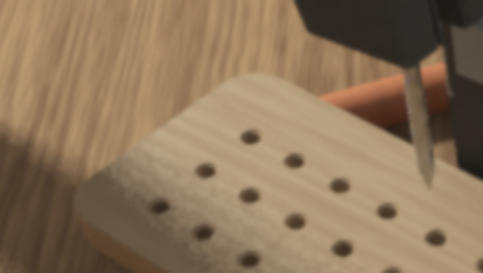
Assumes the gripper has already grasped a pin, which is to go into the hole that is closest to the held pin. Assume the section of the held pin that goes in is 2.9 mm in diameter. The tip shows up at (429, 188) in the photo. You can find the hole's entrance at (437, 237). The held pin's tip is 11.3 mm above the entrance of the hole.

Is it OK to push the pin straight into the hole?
Yes. It's lined up and straight, so guide it straight in.

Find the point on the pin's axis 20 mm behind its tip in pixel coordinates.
(414, 89)

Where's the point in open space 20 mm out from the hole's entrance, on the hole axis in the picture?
(423, 147)

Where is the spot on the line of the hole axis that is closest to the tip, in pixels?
(429, 188)

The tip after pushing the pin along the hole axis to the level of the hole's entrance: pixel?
(437, 237)
